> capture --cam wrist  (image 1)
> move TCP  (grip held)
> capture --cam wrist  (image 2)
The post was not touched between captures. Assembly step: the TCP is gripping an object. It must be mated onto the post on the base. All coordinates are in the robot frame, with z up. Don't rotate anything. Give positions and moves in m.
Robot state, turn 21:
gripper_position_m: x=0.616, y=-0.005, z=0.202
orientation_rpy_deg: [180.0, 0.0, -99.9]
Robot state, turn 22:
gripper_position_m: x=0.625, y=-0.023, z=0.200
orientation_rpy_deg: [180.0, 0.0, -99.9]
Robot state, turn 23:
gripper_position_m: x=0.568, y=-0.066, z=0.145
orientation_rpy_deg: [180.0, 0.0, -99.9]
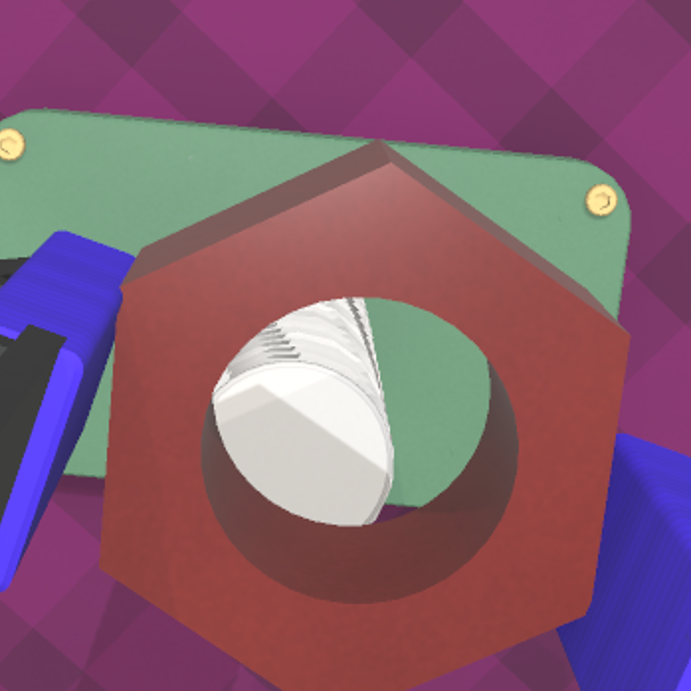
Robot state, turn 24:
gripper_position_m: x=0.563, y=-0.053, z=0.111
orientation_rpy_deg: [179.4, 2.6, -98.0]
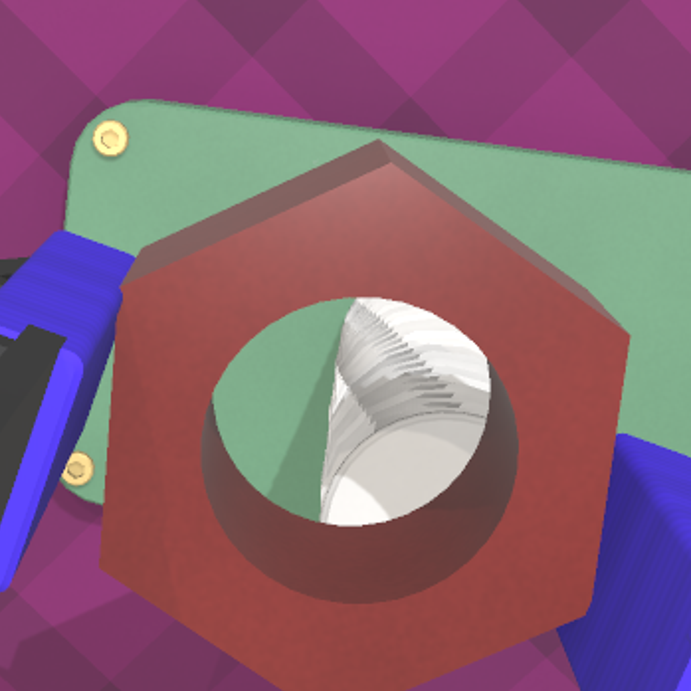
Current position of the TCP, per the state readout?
x=0.563, y=-0.053, z=0.111

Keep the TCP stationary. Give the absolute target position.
x=0.563, y=-0.053, z=0.111
